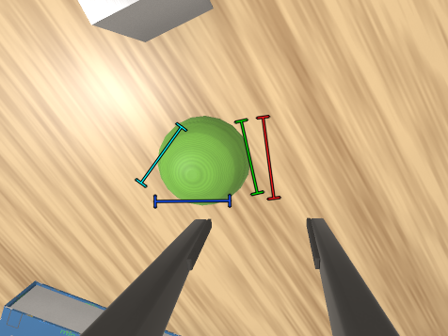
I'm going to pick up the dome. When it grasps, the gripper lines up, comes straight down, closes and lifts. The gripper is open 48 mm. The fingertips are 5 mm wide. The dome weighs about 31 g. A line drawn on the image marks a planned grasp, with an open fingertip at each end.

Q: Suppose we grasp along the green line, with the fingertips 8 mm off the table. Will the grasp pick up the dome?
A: No.
